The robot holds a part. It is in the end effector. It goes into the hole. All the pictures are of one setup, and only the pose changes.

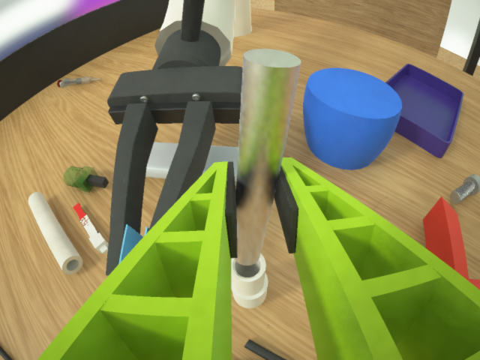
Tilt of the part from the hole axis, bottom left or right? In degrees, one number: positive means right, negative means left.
-6.0
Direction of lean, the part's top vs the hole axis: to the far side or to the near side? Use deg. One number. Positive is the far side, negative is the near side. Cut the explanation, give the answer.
2.9
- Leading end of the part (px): [246, 253]

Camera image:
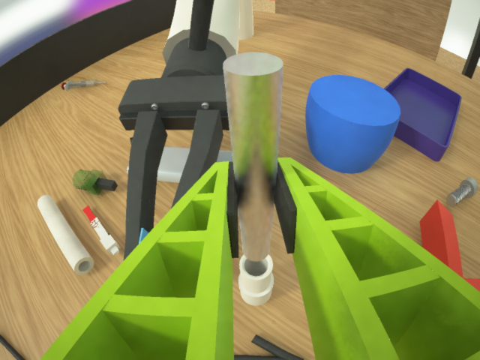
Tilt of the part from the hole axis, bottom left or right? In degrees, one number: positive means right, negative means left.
0.0
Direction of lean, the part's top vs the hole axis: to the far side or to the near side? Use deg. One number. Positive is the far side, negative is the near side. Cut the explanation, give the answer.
0.0
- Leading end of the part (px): [256, 248]

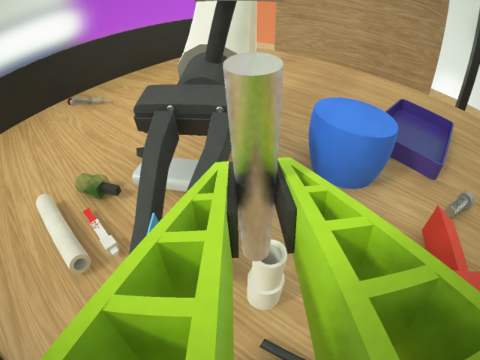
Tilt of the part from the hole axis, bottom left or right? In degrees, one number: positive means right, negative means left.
1.4
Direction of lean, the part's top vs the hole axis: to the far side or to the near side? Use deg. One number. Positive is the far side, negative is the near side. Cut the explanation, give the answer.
-9.9
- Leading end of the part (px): [256, 248]

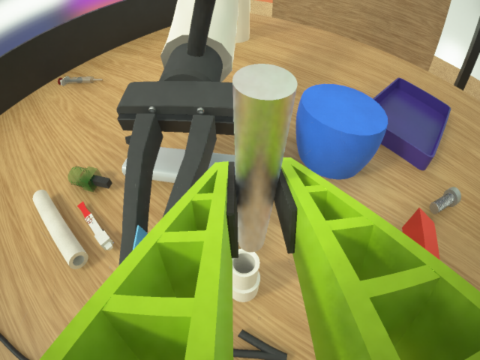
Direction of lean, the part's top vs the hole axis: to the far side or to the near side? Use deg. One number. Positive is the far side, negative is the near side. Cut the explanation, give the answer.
-7.2
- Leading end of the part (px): [251, 239]

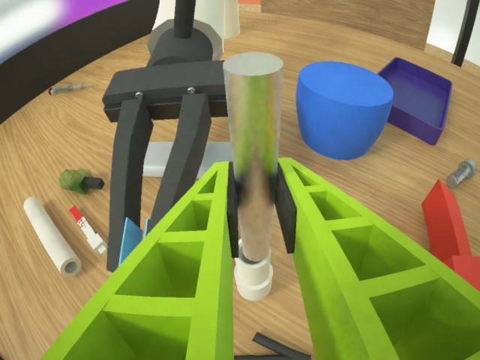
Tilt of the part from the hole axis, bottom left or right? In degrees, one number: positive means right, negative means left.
-0.6
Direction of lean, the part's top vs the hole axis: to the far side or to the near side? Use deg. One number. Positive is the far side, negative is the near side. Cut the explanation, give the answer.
-1.1
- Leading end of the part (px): [256, 248]
